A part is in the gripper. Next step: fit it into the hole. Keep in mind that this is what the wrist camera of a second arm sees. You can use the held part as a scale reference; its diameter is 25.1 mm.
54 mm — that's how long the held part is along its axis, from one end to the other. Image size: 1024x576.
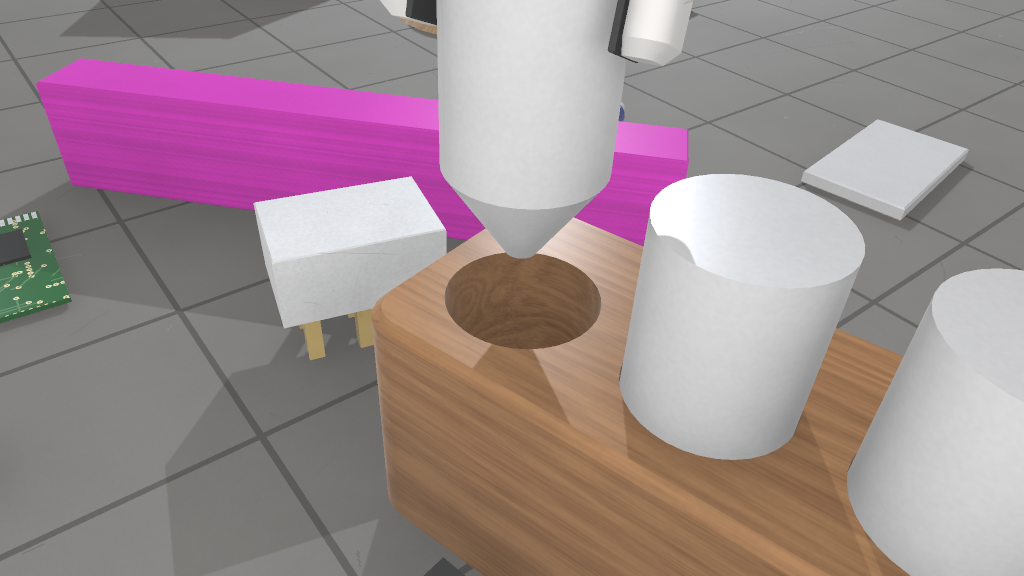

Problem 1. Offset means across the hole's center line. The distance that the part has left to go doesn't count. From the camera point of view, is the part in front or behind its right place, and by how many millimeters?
Behind, 2.2 mm
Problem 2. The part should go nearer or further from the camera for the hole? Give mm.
Nearer, 2.2 mm.
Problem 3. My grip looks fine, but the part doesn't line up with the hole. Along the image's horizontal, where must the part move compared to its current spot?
To the right of it.
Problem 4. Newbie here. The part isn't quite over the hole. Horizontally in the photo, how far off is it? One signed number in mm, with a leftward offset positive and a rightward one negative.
+0.8 mm
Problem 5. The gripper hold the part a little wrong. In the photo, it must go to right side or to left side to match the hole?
Right side
